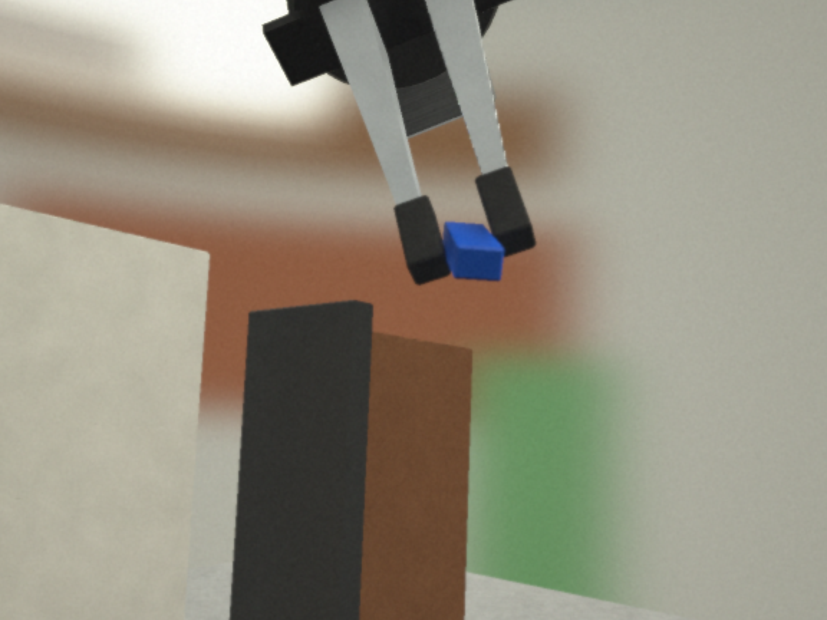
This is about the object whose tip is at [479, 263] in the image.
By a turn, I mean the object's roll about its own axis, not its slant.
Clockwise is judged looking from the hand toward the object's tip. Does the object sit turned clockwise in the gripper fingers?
No
